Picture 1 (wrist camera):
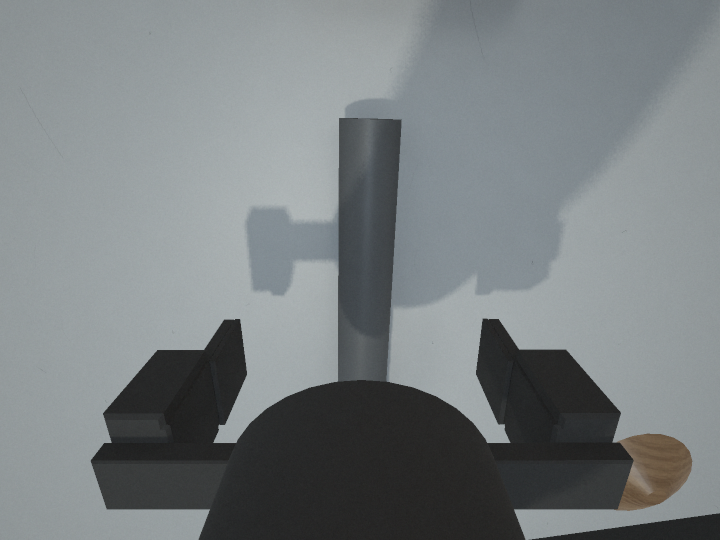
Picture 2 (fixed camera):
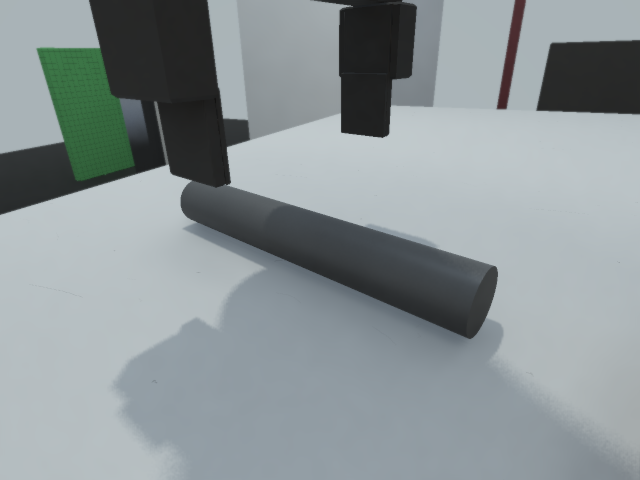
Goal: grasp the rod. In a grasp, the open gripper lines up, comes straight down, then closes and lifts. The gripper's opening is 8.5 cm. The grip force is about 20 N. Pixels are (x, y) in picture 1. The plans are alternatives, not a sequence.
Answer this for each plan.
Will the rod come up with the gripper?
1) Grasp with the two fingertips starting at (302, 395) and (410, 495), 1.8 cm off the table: No
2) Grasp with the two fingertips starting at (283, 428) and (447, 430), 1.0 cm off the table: Yes
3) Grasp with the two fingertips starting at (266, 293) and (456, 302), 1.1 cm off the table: Yes
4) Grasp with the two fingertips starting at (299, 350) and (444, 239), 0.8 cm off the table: Yes
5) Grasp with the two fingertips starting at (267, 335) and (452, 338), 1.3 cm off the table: Yes
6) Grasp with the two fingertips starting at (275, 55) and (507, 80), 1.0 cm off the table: No
